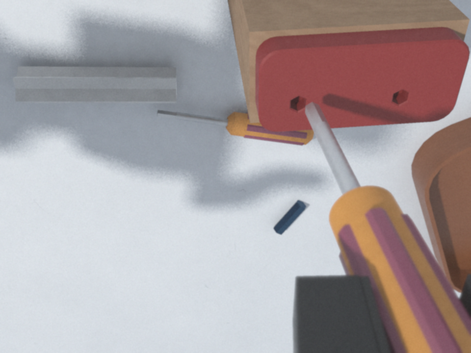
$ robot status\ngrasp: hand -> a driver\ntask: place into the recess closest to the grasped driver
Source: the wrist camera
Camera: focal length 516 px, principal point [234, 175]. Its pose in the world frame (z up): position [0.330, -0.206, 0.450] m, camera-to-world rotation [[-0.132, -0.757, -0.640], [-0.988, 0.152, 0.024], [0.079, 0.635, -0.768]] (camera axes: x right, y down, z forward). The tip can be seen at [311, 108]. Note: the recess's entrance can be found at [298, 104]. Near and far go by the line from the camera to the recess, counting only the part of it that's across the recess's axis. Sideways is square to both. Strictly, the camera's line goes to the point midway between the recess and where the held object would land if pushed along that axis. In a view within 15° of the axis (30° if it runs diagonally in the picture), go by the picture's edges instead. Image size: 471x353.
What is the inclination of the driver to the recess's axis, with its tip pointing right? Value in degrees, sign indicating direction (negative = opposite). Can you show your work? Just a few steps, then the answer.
Tip at [311, 108]
50 mm back along its center line: [379, 247]
If it were straight, that would be at [366, 260]
The difference has a component of 15.7 px right
At about 5.87 px/mm, that's 15.7 / 5.87 = 2.7 mm
Its back end leans asin(2.7 / 50) = 3° that way, so its tip points left
Answer: -3
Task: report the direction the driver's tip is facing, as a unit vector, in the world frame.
[-0.06, 0.04, -1.00]
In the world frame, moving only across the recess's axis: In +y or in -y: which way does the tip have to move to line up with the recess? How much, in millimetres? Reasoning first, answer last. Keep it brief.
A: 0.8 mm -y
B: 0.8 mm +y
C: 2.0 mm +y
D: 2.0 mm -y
Move right ≈ -2.8 mm, along [0.23, -0.97, 0.00]
Move away from the camera ≈ 3.2 mm, along [-0.97, -0.23, 0.00]
y: -2.8 × -0.97 + 3.2 × -0.23 = 2.0 mm
Answer: C
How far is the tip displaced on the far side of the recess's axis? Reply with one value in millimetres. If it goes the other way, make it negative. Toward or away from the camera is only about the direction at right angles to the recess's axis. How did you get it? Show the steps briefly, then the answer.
Tip at [311, 108], recess at [298, 104]
Gap along the axis ≈ 8.4 mm
Pushed straight in, it lands at [305, 91]
Its miss has a component of 10.0 px towards the camera
Scale that way ≈ 3.17 px/mm
Offset = 10.0 / 3.17 = 3.2 mm
Answer: -3.2
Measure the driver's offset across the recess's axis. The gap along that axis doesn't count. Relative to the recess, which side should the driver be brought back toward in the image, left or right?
Left
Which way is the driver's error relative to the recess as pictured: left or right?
Right
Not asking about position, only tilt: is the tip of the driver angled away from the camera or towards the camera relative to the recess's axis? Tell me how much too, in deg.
away, 3 degrees
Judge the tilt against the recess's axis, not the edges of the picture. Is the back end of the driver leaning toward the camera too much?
Yes
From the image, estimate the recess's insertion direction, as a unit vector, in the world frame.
[0.00, 0.00, -1.00]
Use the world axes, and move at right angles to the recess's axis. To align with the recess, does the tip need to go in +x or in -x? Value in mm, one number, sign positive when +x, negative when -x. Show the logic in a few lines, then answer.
Move right ≈ -2.8 mm, along [0.23, -0.97, 0.00]
Move away from the camera ≈ 3.2 mm, along [-0.97, -0.23, 0.00]
x: -2.8 × 0.23 + 3.2 × -0.97 = -3.7 mm
Answer: -3.7
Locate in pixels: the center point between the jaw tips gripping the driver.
[411, 296]
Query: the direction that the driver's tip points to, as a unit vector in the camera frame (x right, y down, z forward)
[-0.11, -0.58, 0.80]
